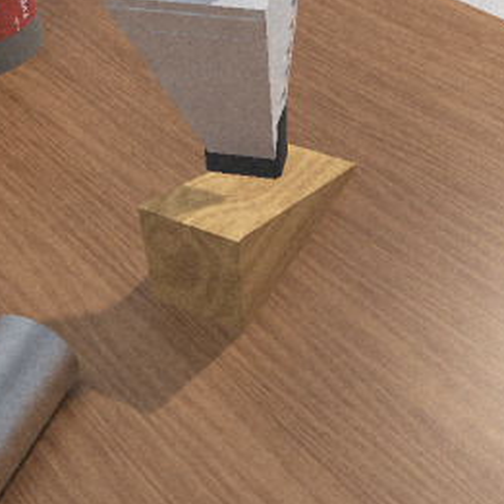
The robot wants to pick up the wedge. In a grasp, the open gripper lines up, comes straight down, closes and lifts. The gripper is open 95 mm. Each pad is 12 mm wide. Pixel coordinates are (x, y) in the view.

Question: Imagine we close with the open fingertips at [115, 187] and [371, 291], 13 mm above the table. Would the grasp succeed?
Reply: Yes
